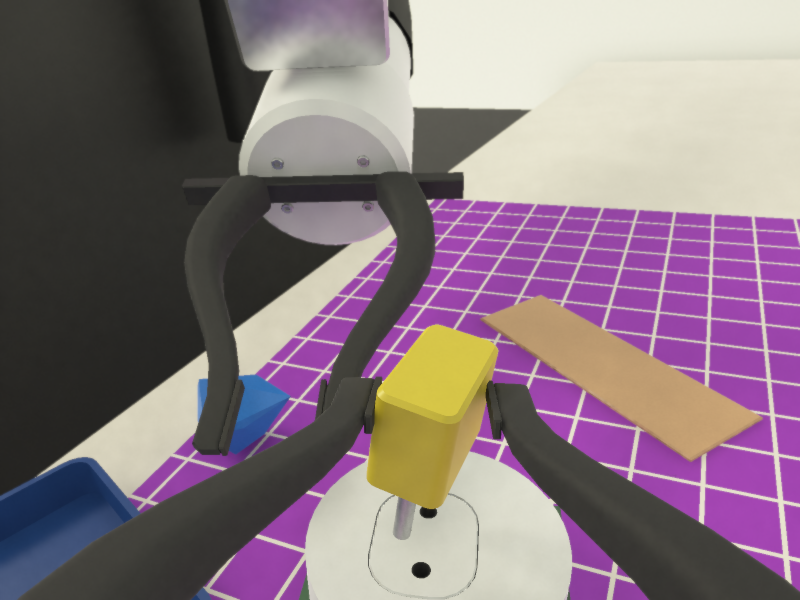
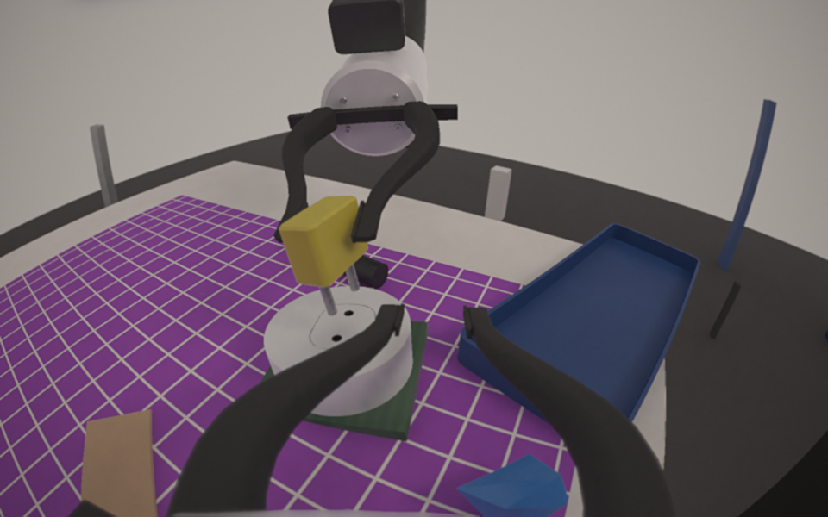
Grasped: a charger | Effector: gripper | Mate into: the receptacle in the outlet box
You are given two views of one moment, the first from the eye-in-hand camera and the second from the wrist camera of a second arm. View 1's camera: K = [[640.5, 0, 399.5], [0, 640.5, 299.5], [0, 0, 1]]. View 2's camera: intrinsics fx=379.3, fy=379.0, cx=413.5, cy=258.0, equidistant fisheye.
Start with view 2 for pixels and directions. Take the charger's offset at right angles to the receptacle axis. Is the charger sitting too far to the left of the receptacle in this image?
No

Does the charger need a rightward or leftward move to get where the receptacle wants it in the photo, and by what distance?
Leftward, 2.7 mm
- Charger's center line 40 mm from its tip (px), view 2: [320, 219]

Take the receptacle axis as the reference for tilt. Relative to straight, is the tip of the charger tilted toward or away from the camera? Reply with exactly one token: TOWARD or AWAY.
TOWARD

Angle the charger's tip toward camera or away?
away

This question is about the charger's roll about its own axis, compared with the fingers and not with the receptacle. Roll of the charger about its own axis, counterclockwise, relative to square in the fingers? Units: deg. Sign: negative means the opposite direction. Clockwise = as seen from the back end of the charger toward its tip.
-20
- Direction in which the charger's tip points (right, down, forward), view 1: [-0.12, 0.86, 0.49]
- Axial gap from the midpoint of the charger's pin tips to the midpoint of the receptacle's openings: 13.0 mm
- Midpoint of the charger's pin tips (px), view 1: [416, 507]
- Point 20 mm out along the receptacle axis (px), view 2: [336, 289]
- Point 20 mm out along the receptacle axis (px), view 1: [426, 483]

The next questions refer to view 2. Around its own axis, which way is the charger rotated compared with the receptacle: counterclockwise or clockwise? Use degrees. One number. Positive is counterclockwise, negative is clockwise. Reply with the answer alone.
-16
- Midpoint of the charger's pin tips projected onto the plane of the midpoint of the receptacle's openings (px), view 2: [348, 324]
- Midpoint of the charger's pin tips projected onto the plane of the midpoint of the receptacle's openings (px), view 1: [415, 542]
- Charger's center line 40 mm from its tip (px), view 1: [439, 380]

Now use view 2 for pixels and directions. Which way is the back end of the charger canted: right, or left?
It's canted left.

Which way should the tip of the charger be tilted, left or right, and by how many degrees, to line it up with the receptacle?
Left, 6 degrees
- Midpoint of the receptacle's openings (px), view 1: [424, 539]
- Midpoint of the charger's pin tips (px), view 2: [344, 301]
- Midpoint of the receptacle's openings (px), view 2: [343, 325]

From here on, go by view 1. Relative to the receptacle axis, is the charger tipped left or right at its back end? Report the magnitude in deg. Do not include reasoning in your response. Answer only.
Right, 7°
